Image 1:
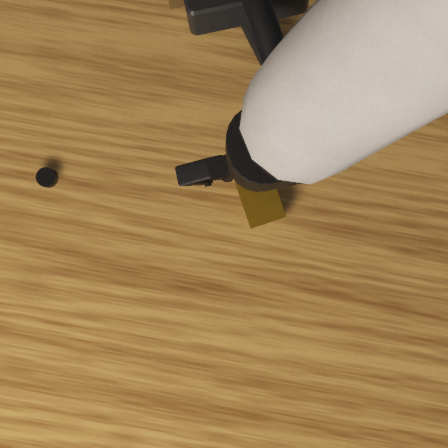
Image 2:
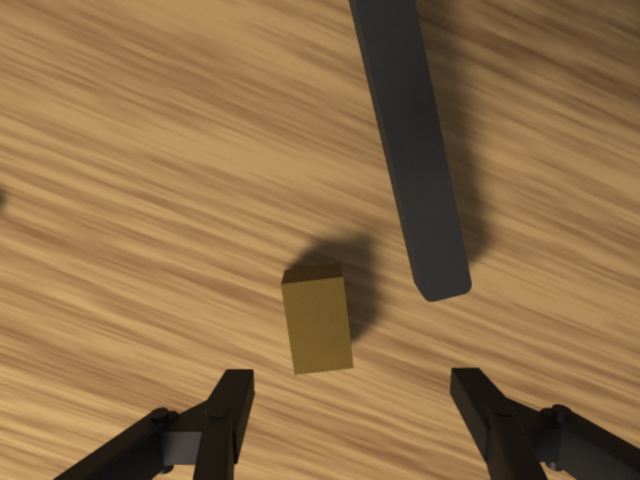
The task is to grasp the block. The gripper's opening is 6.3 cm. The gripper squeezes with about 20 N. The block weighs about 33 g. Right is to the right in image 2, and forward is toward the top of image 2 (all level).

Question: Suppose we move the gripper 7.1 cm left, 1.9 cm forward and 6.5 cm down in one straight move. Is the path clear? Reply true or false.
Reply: true

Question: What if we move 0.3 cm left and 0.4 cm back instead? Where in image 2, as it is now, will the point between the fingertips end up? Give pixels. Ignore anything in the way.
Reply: [342, 391]

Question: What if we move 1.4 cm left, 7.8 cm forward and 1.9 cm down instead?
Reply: [309, 132]
